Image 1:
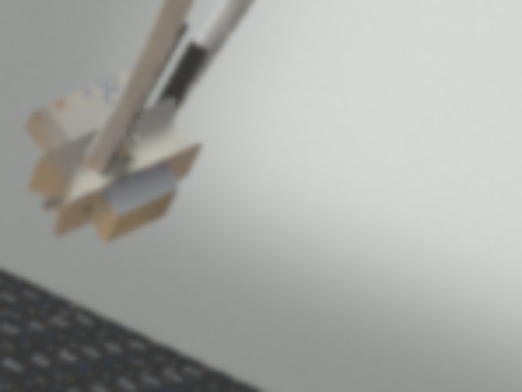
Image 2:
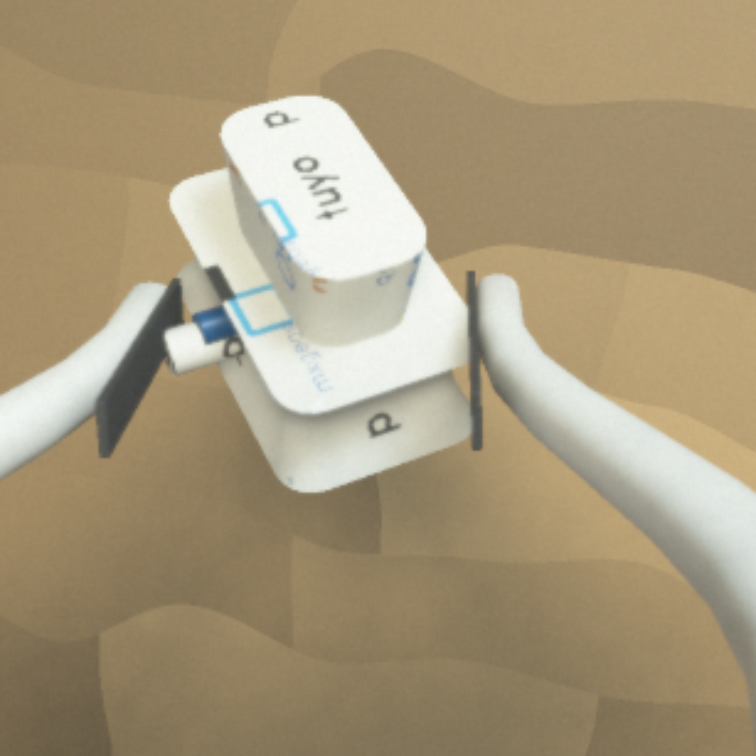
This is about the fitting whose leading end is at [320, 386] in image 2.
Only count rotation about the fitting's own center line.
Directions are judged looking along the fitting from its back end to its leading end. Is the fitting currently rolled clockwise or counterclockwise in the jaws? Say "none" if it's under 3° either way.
counterclockwise
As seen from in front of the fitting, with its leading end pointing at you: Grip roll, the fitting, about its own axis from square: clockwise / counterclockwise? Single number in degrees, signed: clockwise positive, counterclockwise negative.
26
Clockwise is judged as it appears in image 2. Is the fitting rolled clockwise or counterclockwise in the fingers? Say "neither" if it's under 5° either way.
counterclockwise
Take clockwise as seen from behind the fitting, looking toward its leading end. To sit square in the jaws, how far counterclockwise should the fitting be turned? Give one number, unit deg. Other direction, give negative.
-26
